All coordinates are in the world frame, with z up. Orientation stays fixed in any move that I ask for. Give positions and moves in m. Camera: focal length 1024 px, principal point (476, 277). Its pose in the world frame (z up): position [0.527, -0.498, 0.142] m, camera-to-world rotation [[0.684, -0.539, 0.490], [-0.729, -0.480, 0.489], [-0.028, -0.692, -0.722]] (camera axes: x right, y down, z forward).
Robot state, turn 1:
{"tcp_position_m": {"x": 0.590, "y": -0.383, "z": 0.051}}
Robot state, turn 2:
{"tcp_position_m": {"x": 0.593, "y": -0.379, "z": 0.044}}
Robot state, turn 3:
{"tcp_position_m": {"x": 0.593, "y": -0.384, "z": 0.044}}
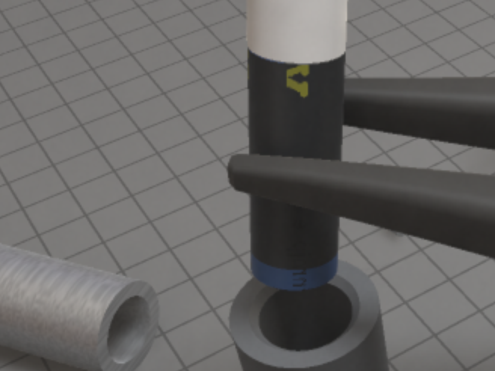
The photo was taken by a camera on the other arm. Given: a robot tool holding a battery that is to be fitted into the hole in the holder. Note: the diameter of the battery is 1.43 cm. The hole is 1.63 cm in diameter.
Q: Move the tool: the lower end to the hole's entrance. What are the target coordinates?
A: {"x": 0.593, "y": -0.385, "z": 0.035}

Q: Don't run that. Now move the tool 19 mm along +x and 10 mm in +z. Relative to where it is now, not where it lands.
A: {"x": 0.019, "y": 0.000, "z": 0.010}
